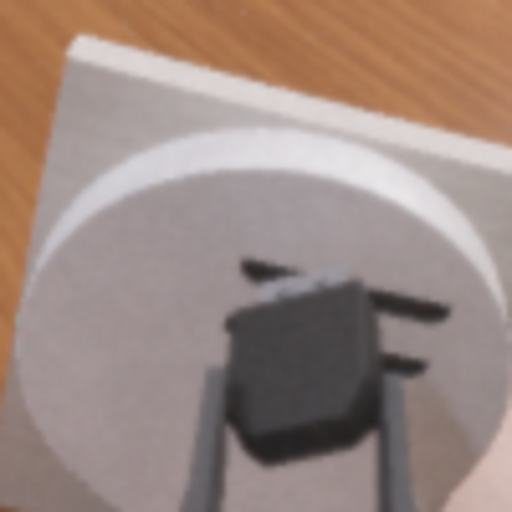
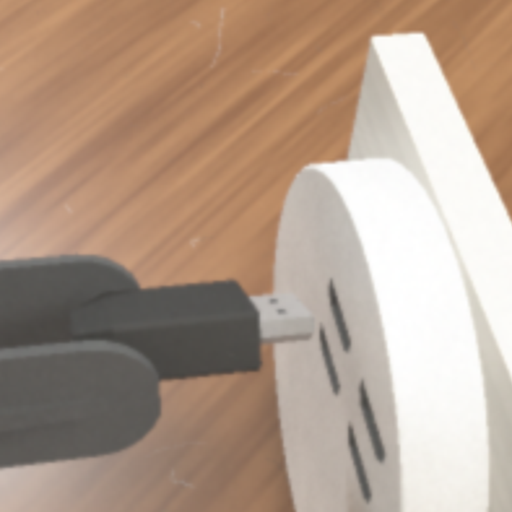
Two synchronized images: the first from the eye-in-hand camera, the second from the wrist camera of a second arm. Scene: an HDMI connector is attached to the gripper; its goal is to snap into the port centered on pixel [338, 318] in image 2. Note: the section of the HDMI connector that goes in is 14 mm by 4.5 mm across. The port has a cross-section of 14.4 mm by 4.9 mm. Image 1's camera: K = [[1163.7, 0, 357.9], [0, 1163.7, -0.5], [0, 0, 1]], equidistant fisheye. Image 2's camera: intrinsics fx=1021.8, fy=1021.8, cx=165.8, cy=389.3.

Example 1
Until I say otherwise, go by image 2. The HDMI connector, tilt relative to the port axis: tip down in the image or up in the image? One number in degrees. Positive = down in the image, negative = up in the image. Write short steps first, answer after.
Tip at (303, 317)
30 mm back along its center line: (118, 336)
If it were straight, that would be at (118, 336)
The difference has a component of 0.0 px up in the image
At about 6.31 px/mm, that's 0.0 / 6.31 = 0.0 mm
Its tail end leans asin(0.0 / 30) = 0° that way
Final answer: 0
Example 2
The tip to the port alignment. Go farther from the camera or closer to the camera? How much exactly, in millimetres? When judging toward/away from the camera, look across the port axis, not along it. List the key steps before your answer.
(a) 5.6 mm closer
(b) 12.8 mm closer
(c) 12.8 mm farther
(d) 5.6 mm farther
Image 2: tip at (303, 317), port at (338, 318)
Image 1: tip at (307, 284), port at (282, 278)
Let g be the gap along the axis, d the offset away from image 2's camera, and s the offset downward in image 2
s ≈ -0.7 mm
In image 2 it looks 5.5 mm out along the axis: 0.97 g + 0.25 d = 5.5
In image 1 it looks 3.9 mm across the axis (right is positive): -0.77 d + 0.64 s = 3.9
Solving: g = 7.1 mm, d = -5.6 mm
Final answer: d
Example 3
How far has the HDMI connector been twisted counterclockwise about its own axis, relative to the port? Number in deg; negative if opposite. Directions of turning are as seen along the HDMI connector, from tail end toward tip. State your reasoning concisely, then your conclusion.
Across its tip, its midline runs from (303, 303) to (304, 330)
Matched to the port, that would run from (305, 308) to (302, 326)
So it's rolled about 34° counterclockwise
Final answer: 34
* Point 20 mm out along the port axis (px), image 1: (277, 353)
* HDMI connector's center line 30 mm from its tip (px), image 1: (303, 407)
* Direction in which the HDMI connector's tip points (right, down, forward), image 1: [-0.02, -0.35, 0.94]
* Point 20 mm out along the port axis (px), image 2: (220, 330)
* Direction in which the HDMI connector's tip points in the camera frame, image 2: [0.99, -0.11, 0.08]
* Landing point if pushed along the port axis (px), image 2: (347, 312)
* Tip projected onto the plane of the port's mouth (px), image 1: (308, 259)
